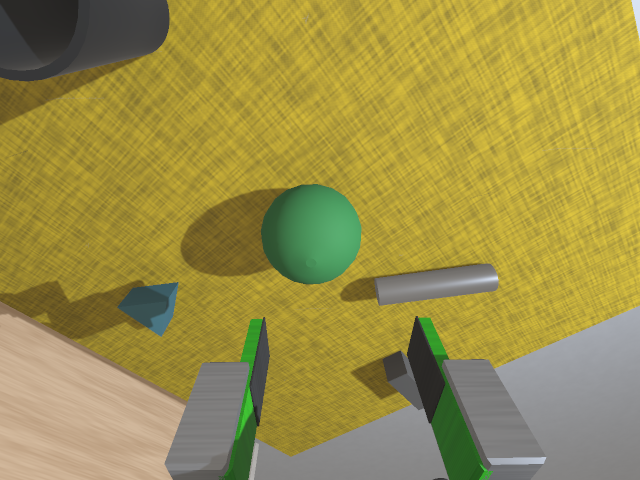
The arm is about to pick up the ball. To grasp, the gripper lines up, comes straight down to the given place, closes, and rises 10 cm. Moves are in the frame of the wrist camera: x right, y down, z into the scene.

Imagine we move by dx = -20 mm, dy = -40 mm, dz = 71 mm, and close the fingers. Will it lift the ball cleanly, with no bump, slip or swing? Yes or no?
No

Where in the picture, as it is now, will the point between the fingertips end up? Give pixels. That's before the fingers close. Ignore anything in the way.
(301, 239)
